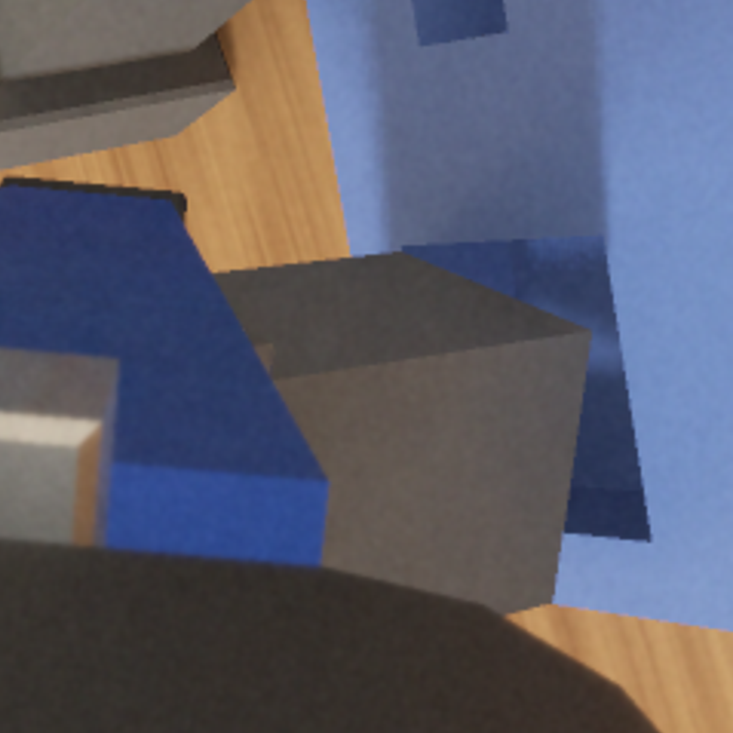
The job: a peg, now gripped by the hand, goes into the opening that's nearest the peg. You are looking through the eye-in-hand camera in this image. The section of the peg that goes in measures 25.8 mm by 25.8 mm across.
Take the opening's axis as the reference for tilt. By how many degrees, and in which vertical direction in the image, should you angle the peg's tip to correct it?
6° up

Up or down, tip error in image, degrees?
Down 6°

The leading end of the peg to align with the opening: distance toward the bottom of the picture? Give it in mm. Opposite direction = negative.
-2

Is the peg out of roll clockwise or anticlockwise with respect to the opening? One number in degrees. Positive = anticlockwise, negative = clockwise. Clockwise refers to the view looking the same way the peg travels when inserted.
-17

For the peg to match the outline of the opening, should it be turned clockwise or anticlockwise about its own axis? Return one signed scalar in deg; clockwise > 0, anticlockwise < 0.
-17

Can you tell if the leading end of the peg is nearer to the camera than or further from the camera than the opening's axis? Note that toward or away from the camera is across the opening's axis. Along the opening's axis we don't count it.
further

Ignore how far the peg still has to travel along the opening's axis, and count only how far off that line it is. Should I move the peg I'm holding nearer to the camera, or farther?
I should move it nearer.

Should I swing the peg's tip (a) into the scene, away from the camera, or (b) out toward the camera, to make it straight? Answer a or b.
b

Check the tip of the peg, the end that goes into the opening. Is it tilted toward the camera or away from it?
Away from it

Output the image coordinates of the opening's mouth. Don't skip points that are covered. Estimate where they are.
(520, 387)

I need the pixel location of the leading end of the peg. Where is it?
(474, 421)

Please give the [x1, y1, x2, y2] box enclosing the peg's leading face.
[372, 251, 592, 602]

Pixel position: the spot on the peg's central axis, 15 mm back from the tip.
(349, 445)

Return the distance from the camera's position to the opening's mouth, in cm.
19.0 cm

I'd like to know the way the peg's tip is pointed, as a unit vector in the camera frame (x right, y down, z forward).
[0.79, -0.11, 0.61]

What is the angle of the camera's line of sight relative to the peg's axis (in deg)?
49°

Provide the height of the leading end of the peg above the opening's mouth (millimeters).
3 mm

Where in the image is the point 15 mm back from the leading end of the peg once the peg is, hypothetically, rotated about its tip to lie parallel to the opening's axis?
(350, 462)

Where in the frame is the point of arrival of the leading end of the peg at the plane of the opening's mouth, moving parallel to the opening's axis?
(502, 412)

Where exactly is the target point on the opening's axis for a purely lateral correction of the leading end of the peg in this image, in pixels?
(492, 395)
